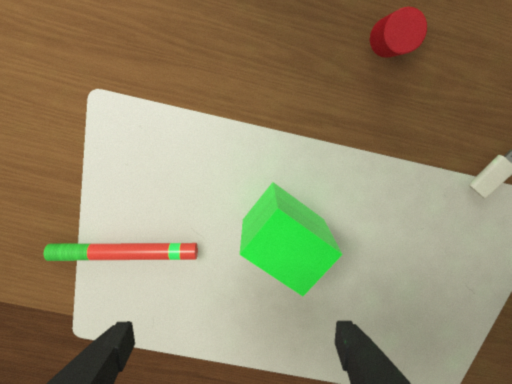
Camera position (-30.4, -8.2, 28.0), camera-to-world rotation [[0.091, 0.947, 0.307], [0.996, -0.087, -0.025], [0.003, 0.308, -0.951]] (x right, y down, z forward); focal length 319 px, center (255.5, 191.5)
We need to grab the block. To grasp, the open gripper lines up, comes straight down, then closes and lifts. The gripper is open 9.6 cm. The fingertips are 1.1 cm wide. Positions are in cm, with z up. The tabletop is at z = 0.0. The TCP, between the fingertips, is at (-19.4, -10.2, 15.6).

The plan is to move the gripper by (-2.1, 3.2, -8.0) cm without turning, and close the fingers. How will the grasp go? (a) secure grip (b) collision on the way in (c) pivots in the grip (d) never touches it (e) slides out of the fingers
d

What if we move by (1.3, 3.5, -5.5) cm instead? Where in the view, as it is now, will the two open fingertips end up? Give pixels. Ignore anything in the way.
(222, 283) and (369, 283)

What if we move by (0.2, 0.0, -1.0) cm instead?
(142, 320) and (330, 319)

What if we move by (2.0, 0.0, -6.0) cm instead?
(172, 292) and (314, 292)

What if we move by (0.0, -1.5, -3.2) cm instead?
(128, 294) and (295, 293)
